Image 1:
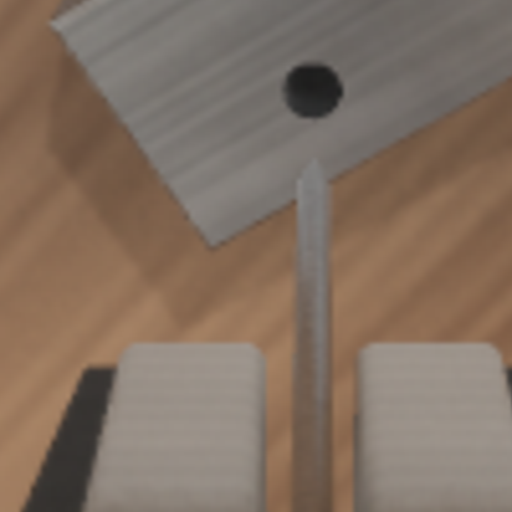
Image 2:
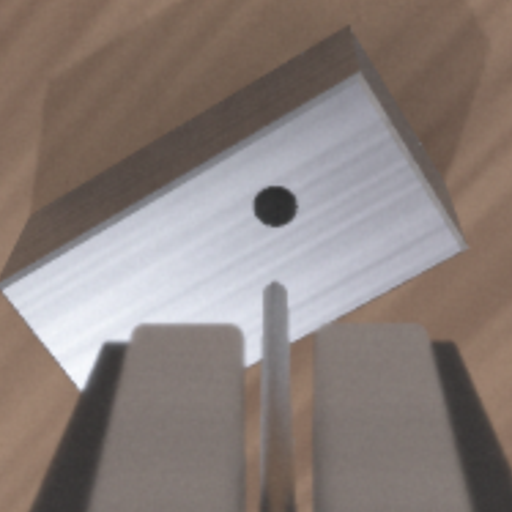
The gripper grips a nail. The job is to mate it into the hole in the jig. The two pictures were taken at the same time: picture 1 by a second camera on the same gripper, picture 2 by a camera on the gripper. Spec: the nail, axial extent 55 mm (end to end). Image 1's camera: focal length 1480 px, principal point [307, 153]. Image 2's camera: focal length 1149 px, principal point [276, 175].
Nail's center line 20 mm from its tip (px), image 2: [276, 370]
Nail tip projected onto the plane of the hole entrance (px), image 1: [312, 84]
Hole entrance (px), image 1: [312, 91]
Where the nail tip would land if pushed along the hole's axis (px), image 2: [275, 211]
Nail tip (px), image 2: [275, 281]

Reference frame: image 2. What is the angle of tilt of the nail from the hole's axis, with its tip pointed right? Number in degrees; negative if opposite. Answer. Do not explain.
-0.3
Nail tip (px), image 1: [313, 161]
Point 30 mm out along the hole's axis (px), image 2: [275, 347]
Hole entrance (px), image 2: [275, 206]

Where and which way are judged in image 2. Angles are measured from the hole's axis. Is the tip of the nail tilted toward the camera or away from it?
away
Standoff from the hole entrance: 0.0168 m
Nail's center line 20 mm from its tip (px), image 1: [312, 324]
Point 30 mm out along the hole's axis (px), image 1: [314, 248]
